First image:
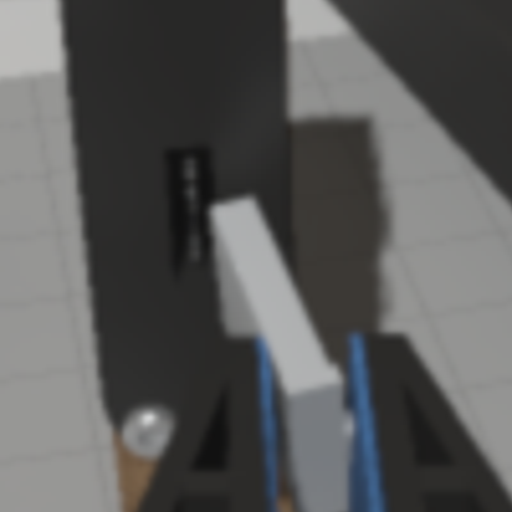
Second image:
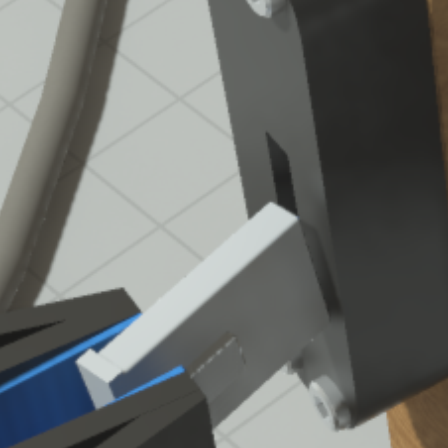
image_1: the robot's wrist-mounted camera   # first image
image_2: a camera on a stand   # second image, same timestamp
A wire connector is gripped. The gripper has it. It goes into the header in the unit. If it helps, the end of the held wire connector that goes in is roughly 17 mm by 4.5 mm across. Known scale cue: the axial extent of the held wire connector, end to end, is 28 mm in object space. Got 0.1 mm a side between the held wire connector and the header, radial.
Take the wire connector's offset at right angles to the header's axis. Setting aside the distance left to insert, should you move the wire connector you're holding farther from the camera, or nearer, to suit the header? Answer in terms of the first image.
Nearer

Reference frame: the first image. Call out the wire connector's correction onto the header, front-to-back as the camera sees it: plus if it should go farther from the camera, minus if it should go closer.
-4.9 mm

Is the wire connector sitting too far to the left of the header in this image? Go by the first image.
No

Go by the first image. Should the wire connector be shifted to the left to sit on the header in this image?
Yes

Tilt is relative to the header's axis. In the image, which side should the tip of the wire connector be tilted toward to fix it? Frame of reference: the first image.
Right

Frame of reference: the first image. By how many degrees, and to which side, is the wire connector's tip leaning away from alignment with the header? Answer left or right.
14 degrees, left

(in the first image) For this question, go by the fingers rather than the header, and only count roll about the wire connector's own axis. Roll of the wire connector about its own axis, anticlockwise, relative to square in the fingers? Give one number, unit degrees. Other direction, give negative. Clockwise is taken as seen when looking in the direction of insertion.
6

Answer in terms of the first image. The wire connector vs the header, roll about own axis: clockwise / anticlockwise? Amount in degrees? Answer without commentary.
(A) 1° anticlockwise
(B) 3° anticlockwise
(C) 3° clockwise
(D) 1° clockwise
B

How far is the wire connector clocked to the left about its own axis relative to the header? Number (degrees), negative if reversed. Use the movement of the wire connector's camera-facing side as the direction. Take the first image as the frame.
3

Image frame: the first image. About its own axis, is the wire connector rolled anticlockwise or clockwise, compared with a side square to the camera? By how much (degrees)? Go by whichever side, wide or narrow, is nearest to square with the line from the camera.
Clockwise, 12°

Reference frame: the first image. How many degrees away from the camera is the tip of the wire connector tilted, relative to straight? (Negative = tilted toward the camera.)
-4°

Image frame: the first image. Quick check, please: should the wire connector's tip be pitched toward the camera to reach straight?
No
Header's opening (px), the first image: [192, 218]
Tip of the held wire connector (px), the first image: [238, 263]
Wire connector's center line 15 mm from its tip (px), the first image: [279, 362]
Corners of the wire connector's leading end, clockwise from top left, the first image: [209, 205], [253, 195], [265, 316], [224, 327]
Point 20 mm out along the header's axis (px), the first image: [192, 345]
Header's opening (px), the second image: [286, 200]
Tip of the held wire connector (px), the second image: [302, 262]
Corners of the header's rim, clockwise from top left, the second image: [264, 129], [288, 155], [306, 268], [284, 242]
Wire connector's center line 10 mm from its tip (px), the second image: [236, 321]
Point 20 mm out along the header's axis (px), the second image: [122, 283]
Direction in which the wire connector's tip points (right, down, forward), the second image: [0.70, -0.64, 0.32]
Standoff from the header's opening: 1.3 mm
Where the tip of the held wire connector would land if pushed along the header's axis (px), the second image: [312, 256]
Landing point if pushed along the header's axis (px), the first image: [238, 255]
